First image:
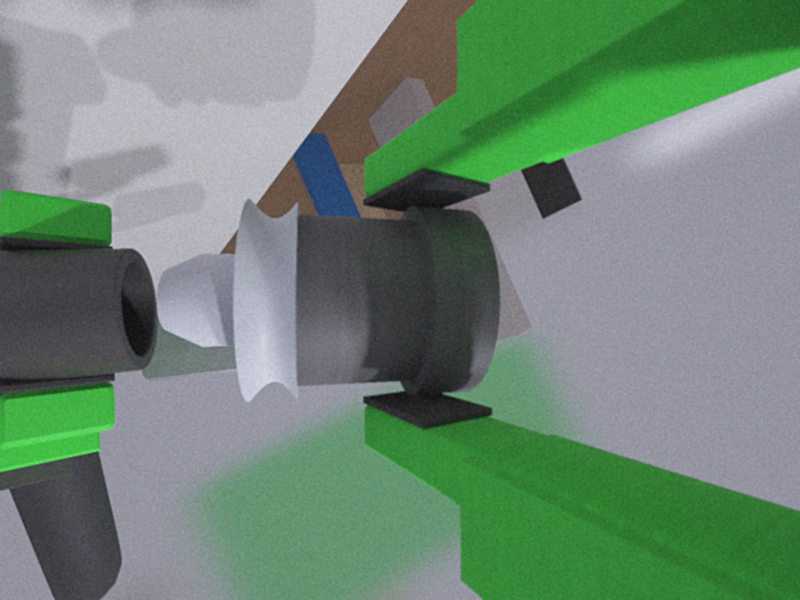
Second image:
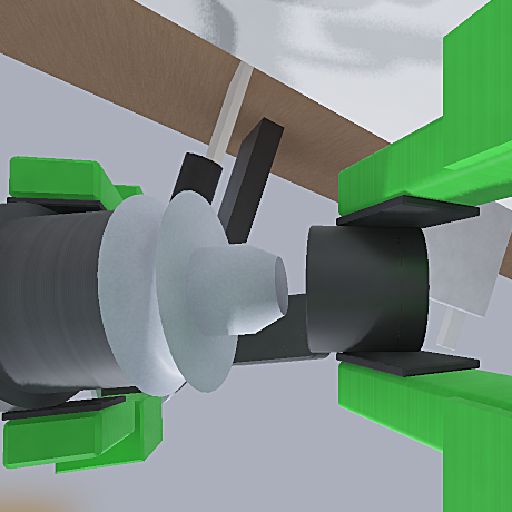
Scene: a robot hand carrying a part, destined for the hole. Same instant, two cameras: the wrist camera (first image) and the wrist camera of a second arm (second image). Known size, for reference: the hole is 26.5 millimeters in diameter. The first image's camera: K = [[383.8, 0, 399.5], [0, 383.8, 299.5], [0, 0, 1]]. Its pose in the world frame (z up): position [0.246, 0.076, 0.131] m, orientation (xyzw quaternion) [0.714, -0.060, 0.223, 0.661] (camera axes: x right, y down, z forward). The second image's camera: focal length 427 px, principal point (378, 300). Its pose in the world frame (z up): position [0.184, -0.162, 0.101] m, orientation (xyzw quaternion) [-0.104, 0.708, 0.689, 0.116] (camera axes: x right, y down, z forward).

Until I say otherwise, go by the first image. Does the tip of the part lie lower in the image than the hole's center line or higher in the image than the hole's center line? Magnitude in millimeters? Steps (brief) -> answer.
Tip at (168, 299), hole at (140, 309)
Gap along the axis ≈ 8.8 mm
Pushed straight in, it lands at (131, 302)
Its miss has a component of 7.6 px up in the image
Scale that way ≈ 3.63 px/mm
Offset = 7.6 / 3.63 = 2.1 mm
Final answer: 2.1 mm higher
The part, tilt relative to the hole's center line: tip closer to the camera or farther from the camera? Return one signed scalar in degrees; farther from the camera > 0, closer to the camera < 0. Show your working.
If it were straight, the part would be seen about 77° from end-on
It's seen about 72° from end-on
Its rear end leans 77 - 72 = 5° closer to the camera, so its tip points farther from the camera
Final answer: 5
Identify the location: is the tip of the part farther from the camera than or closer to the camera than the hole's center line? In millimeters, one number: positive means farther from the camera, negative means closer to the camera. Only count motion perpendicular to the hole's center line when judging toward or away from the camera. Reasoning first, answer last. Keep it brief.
Tip at (168, 299), hole at (140, 309)
Gap along the axis ≈ 8.8 mm
Pushed straight in, it lands at (131, 302)
Its miss has a component of 7.9 px closer to the camera
Scale that way ≈ 1.26 px/mm
Offset = 7.9 / 1.26 = 6.3 mm
Final answer: -6.3
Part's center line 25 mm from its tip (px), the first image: (264, 300)
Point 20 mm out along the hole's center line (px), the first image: (217, 303)
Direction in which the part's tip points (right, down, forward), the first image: [-0.97, 0.00, -0.23]
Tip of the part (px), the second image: (281, 285)
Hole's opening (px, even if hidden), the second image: (311, 289)
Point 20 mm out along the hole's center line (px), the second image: (236, 288)
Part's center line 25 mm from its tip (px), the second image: (195, 293)
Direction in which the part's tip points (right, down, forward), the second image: [1.00, -0.08, 0.01]
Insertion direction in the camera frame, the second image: [1.00, 0.00, 0.08]
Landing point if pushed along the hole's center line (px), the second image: (312, 286)
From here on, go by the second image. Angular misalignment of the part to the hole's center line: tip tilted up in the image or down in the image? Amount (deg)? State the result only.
5 deg up
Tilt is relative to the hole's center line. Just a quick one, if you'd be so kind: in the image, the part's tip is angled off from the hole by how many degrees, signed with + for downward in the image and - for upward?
-5°
